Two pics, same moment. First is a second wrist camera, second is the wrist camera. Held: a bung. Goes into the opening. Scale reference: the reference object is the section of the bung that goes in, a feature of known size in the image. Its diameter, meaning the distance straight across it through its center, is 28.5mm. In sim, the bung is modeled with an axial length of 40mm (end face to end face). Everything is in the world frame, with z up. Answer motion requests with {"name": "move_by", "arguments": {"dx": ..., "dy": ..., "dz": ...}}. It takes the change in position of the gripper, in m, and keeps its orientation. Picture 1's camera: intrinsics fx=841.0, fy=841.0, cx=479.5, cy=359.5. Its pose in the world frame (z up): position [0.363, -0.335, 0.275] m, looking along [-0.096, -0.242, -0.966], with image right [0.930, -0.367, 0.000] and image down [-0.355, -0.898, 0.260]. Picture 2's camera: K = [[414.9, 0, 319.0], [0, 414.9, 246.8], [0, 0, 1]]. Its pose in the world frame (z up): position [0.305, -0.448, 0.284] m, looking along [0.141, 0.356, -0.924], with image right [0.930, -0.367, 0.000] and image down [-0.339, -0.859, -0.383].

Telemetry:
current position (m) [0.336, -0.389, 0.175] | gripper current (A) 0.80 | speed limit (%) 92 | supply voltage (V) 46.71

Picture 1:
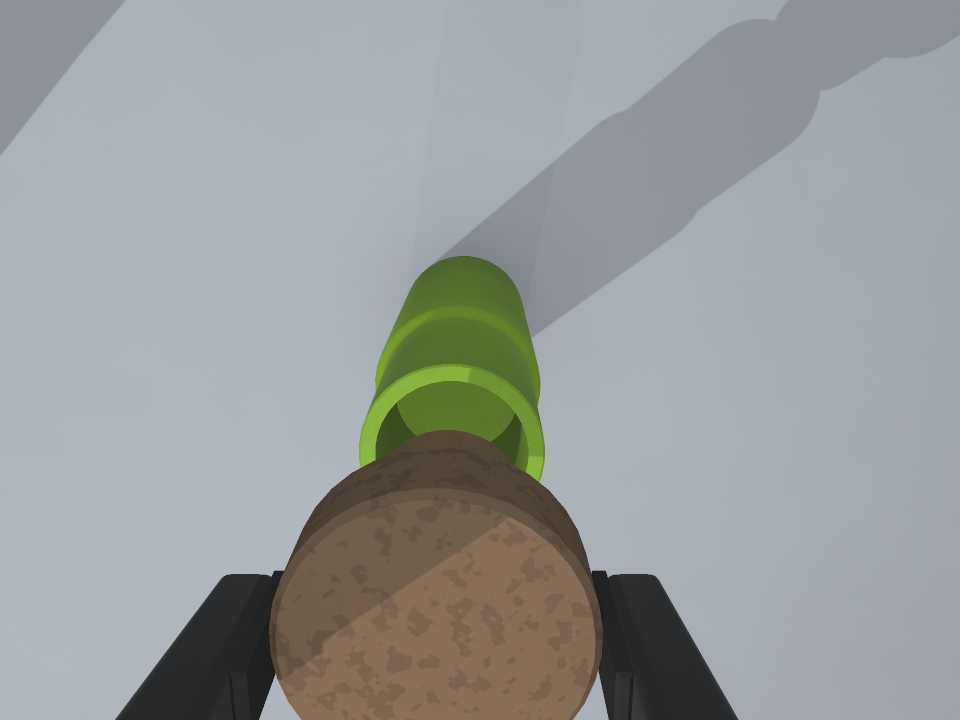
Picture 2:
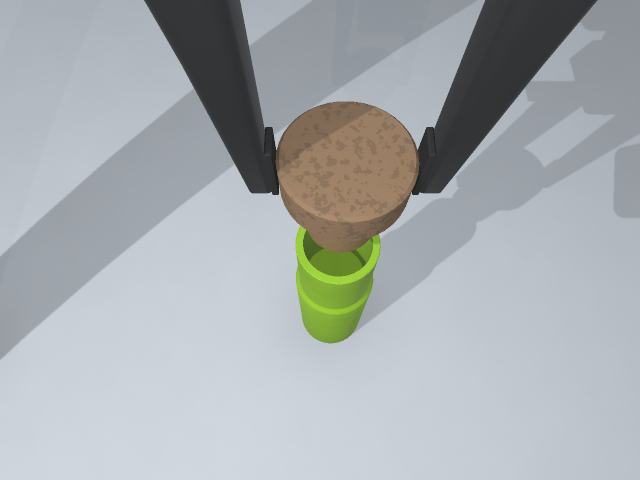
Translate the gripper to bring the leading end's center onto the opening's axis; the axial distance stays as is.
{"name": "move_by", "arguments": {"dx": 0.000, "dy": 0.000, "dz": 0.000}}

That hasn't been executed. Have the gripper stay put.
{"name": "move_by", "arguments": {"dx": 0.000, "dy": 0.000, "dz": 0.000}}

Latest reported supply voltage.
46.71 V
